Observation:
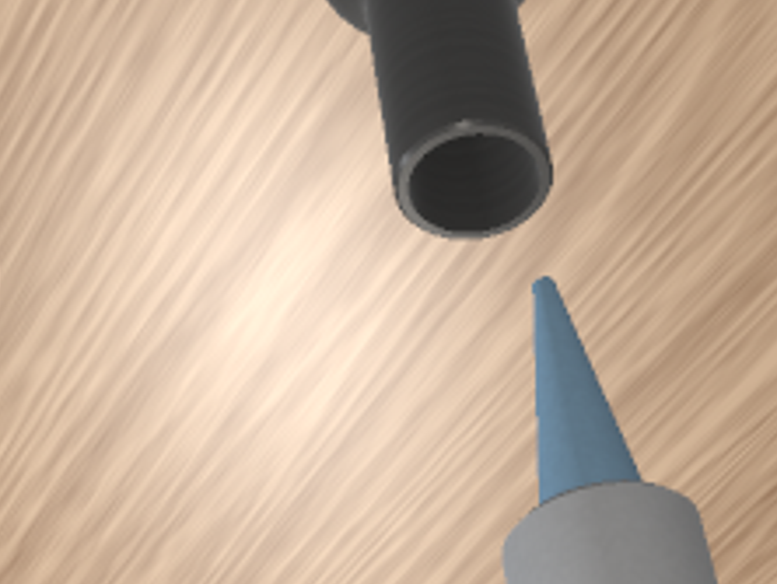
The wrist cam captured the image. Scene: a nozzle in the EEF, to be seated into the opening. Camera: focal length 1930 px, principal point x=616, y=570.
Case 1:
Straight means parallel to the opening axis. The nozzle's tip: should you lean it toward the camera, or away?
away

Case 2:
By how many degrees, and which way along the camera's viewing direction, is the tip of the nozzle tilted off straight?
4° toward the camera
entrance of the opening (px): x=474, y=184
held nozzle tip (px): x=543, y=284
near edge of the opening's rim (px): x=463, y=135
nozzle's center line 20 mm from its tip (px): x=583, y=461
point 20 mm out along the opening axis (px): x=504, y=339
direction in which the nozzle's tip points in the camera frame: [-0.19, -0.84, 0.50]
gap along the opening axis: 14 mm
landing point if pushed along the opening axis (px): x=520, y=175
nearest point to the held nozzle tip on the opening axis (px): x=495, y=294
